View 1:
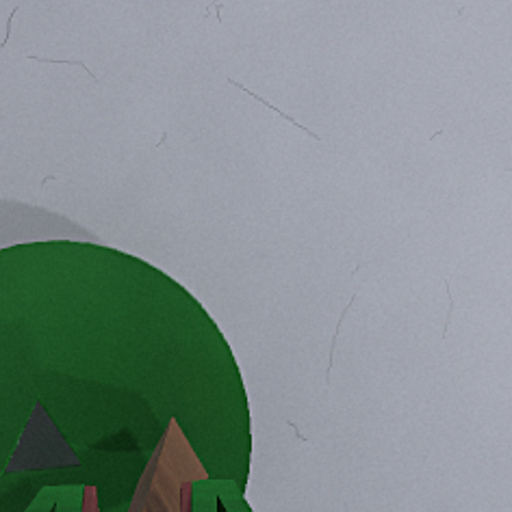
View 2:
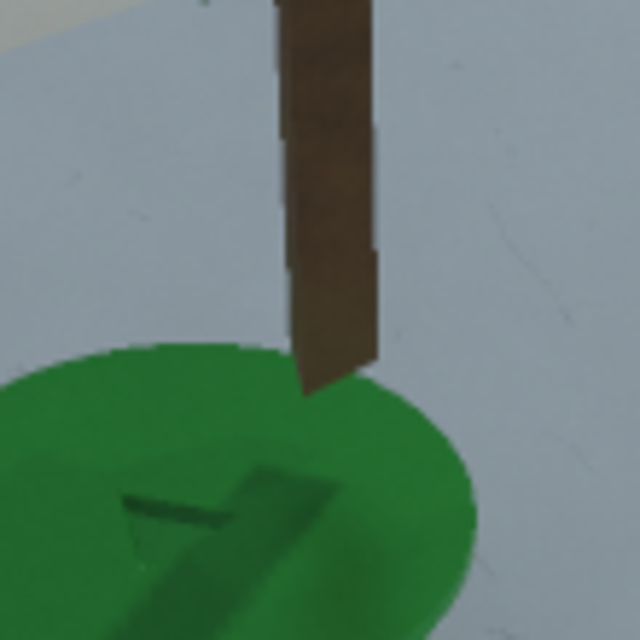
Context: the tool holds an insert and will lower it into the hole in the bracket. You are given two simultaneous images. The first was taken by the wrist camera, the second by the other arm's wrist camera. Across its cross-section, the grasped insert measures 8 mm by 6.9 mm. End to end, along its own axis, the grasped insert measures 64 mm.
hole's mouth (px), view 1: x=40, y=447
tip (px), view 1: x=173, y=456
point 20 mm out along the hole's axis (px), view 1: x=12, y=491
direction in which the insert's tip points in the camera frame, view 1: [0.00, 0.12, 0.99]
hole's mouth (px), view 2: x=167, y=526
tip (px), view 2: x=324, y=366
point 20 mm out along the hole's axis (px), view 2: x=157, y=323
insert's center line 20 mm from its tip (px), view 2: x=316, y=159
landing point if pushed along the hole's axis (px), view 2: x=325, y=445
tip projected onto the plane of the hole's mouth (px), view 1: x=176, y=440
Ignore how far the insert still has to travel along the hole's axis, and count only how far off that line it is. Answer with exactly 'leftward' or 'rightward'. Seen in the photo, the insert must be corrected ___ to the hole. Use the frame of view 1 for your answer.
leftward
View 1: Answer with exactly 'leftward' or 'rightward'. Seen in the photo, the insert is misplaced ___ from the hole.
rightward
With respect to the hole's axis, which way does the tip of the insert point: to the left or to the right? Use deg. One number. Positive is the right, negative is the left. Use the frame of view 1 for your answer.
1
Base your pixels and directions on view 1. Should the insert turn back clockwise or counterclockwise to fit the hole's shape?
counterclockwise
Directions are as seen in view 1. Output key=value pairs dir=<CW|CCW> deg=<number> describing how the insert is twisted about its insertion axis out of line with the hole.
dir=CW deg=3
